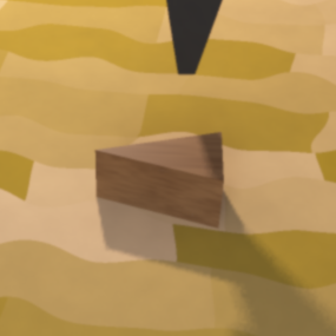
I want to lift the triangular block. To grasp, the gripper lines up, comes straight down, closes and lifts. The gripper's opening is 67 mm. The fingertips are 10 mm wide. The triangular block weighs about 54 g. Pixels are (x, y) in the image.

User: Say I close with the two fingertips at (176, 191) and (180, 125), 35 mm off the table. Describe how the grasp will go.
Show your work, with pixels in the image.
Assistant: Way in: clear.
The fingers overlap it by 8 mm from their tips.
Width at the pads: 35 mm
Once gripped, the pads press on it about 15° from head-on.
Weight: about 54 g
Center of mass: (178, 177), 1 mm horizontally from the middle of where it's gripped
The pads can hold that.
Answer: It's held firmly, and lifts cleanly.
